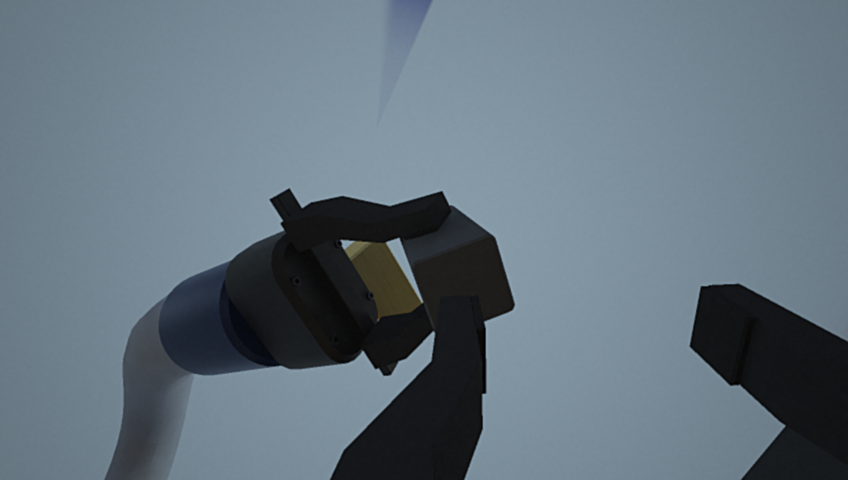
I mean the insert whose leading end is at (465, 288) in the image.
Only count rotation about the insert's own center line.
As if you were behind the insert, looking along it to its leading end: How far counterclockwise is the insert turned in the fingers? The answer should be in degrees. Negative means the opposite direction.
8

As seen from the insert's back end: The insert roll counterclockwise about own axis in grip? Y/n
yes

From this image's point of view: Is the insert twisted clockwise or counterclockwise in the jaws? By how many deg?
clockwise, 8°
